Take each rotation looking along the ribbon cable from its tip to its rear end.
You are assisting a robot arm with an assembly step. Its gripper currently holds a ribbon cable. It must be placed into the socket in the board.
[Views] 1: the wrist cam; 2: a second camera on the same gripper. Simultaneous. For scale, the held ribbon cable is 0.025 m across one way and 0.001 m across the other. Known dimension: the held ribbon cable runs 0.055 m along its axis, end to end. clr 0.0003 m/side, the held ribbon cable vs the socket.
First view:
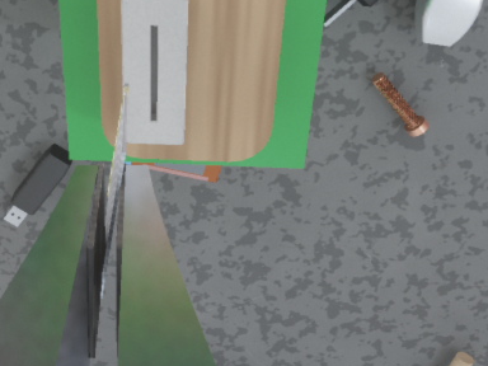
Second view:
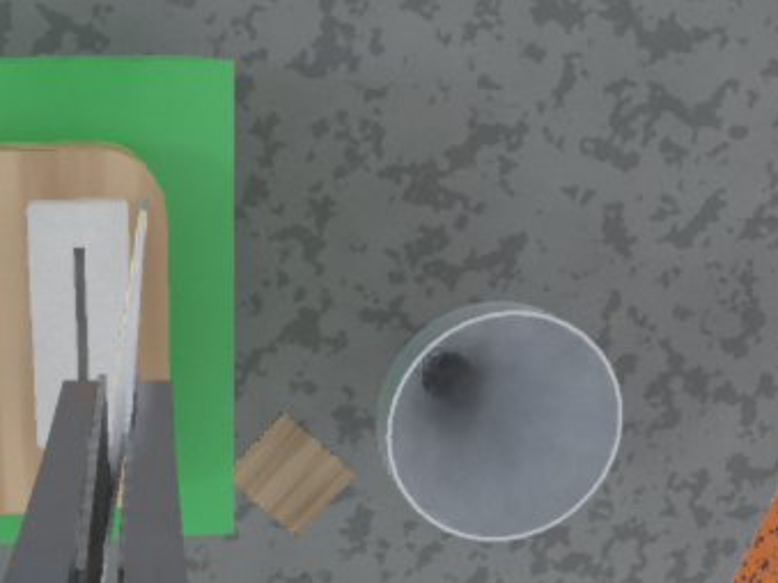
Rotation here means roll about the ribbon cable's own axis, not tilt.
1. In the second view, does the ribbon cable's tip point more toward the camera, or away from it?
away

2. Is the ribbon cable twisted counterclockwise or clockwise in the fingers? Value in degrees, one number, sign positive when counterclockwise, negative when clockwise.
+9
